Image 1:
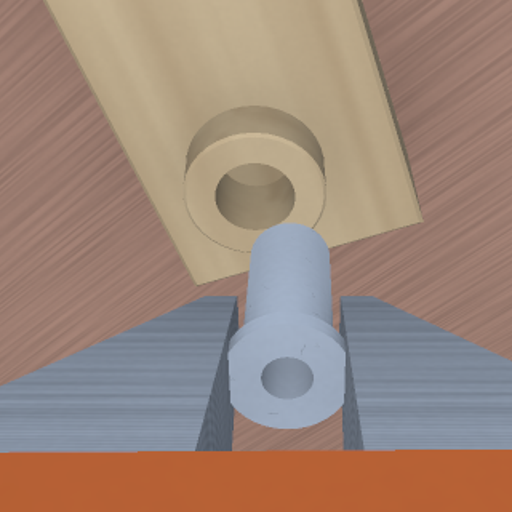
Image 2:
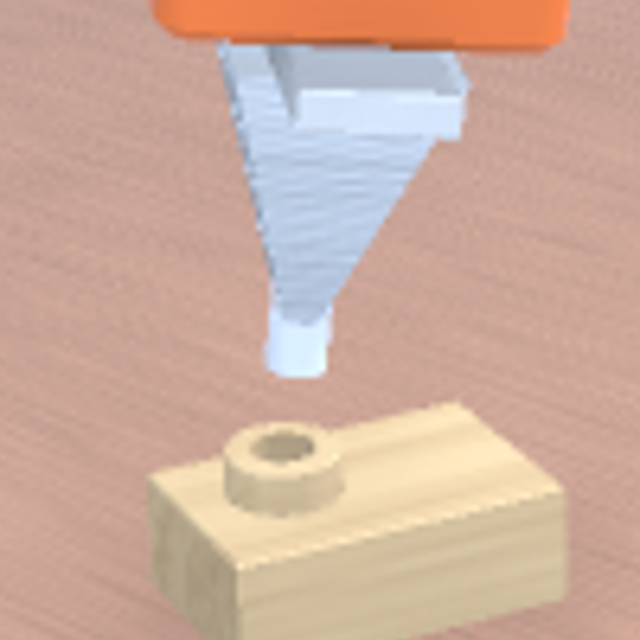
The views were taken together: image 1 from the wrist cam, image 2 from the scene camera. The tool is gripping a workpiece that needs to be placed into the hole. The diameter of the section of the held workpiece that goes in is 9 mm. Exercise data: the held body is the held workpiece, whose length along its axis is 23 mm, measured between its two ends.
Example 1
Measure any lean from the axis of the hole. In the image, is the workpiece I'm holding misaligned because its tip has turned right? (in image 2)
No
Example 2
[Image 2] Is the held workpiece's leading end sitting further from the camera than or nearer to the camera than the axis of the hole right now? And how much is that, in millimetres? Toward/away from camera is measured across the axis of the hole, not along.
nearer, 3.9 mm
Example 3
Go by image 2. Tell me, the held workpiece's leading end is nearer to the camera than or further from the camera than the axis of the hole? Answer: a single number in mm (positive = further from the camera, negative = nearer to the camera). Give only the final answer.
-3.9
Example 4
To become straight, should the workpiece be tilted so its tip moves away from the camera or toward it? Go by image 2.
It should be tilted so its tip moves away from the camera.
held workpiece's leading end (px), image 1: [290, 258]
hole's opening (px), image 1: [255, 197]
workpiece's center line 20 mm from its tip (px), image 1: [287, 361]
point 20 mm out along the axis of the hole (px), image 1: [254, 296]
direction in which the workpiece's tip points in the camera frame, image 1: [-0.03, -0.52, 0.85]
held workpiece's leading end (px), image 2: [295, 366]
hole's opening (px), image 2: [282, 447]
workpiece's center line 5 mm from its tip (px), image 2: [298, 335]
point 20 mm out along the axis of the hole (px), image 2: [277, 330]
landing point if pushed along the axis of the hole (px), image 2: [298, 458]
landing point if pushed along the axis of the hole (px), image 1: [287, 183]
